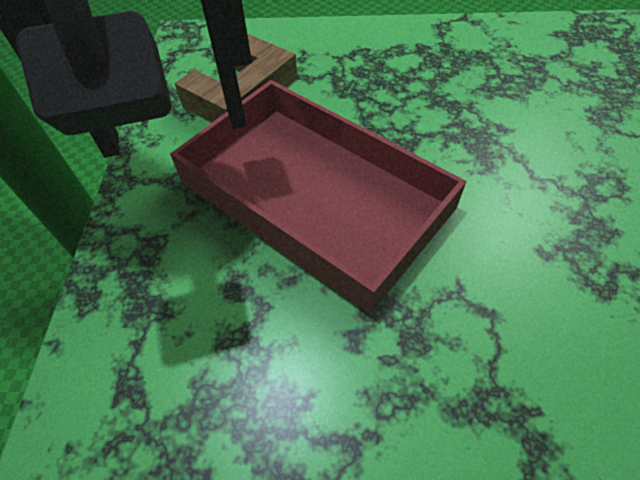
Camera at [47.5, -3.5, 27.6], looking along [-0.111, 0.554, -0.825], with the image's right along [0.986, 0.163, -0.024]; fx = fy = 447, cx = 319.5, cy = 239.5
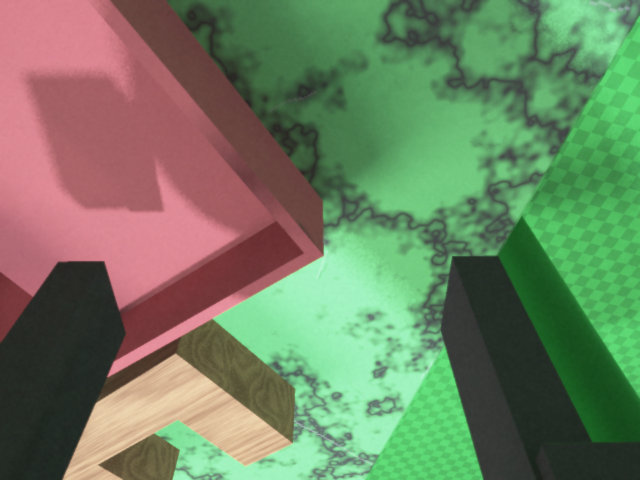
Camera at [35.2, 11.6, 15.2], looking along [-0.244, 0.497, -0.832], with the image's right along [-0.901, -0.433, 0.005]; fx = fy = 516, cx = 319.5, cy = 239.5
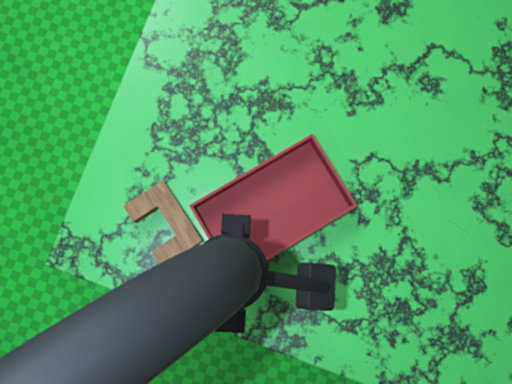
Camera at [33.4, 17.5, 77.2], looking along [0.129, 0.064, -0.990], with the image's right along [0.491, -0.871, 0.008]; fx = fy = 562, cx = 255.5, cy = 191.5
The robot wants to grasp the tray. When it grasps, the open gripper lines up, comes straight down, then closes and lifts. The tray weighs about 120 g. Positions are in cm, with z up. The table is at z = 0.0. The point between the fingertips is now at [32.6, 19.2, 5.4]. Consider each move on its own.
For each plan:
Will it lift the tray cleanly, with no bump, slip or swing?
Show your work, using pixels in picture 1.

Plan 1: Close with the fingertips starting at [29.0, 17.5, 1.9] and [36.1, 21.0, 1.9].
Open fingertips: [137, 178] and [238, 155]
Their height above the table: 1.9 cm
Way in: clear.
The fingers overlap it by 1.3 cm from their tips.
Width at the pads: 1.6 cm
Once gripped, the pads press on it about 15° from head-on.
Weight: about 120 g
Center of mass: [314, 186], 10.3 cm horizontally from the middle of where it's gripped
The pads can hold that.
Answer: Yes

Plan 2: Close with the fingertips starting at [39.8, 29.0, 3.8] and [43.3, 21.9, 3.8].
Open fingertips: [300, 77] and [327, 139]
Their height above the table: 3.8 cm
Way in: clear.
Between the pads: nothing. They close 0.6 cm short of it.
Answer: No

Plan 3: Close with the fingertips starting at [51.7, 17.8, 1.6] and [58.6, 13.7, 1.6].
Open fingertips: [432, 210] and [536, 270]
Their height above the table: 1.6 cm
Way in: clear.
The fingers overlap it by 1.6 cm from their tips.
Width at the pads: 0.4 cm
Once gripped, the pads press on it head-on.
Weight: about 120 g
Center of mass: [314, 186], 9.9 cm horizontally from the middle of where it's gripped
The pads can hold that.
Answer: Yes

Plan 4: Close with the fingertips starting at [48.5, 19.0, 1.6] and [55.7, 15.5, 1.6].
Open fingertips: [390, 193] and [490, 243]
Their height above the table: 1.6 cm
Way in: clear.
The fingers overlap it by 1.6 cm from their tips.
Width at the pads: 0.4 cm
Once gripped, the pads press on it head-on.
Weight: about 120 g
Center of mass: [314, 186], 9.8 cm horizontally from the middle of where it's gripped
The pads can hold that.
Answer: Yes

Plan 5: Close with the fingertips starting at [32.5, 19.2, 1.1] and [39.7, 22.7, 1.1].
Open fingertips: [191, 174] and [286, 152]
Their height above the table: 1.1 cm
Way in: a finger hits the tray at [181, 156].
Answer: No

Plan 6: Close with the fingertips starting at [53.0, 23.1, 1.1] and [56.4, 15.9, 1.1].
Open fingertips: [449, 164] and [498, 243]
Their height above the table: 1.1 cm
Way in: clear.
The fingers overlap it by 2.1 cm from their tips.
They meet a corner or a slope.
That's too steep for friction to hold.
Answer: No

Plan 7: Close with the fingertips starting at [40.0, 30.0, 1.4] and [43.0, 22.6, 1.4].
Open fingertips: [305, 93] and [325, 154]
Their height above the table: 1.4 cm
Way in: clear.
The fingers overlap it by 1.8 cm from their tips.
Width at the pads: 3.5 cm
Once gripped, the pads press on it head-on.
Weight: about 120 g
Center of mass: [314, 186], 7.1 cm horizontally from the middle of where it's gripped
The pads can hold that.
Answer: Yes

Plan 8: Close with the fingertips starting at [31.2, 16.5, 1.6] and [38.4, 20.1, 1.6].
Open fingertips: [161, 192] and [262, 168]
Their height above the table: 1.6 cm
Way in: clear.
The fingers overlap it by 1.6 cm from their tips.
Width at the pads: 1.8 cm
Once gripped, the pads press on it head-on.
Weight: about 120 g
Center of mass: [314, 186], 8.7 cm horizontally from the middle of where it's gripped
The pads can hold that.
Answer: Yes
